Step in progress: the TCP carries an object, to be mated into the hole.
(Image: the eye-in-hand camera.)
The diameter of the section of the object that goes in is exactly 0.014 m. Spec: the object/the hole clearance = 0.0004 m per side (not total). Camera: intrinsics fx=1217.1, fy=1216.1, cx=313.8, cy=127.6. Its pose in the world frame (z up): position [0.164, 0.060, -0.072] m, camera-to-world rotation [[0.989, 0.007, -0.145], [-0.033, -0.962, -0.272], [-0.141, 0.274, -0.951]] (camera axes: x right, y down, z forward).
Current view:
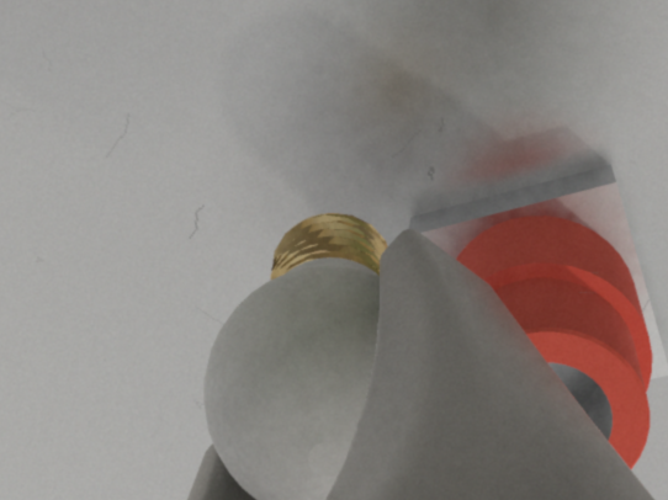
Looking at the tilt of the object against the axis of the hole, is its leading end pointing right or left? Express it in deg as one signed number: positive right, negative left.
-7

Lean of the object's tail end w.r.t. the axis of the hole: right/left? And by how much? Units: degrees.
right, 7 degrees

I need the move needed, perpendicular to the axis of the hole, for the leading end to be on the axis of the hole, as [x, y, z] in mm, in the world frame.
[24.6, -19.7, 0.0]

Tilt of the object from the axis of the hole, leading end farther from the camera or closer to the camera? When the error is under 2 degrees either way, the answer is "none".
none

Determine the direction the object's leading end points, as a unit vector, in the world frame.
[-0.12, 0.01, -0.99]

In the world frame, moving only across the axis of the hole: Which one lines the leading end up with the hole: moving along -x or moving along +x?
+x

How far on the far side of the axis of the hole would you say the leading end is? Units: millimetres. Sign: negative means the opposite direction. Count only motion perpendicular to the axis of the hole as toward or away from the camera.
-17.5

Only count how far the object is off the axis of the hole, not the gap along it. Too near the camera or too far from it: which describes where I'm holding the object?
Too near the camera.

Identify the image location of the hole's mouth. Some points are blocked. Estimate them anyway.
(548, 419)

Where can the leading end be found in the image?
(332, 267)

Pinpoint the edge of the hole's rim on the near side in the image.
(555, 363)

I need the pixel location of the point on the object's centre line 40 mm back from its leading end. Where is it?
(327, 459)

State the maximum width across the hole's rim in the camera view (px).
128 px

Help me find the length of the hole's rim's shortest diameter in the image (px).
111 px

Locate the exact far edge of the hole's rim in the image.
(541, 474)

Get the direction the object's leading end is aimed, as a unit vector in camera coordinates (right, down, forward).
[0.02, -0.28, 0.96]

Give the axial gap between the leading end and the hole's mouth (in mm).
2.8 mm

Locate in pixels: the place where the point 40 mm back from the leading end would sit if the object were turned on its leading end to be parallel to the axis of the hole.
(270, 453)

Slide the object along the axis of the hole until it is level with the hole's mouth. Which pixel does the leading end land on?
(335, 257)

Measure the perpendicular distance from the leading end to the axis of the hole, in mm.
31.5 mm
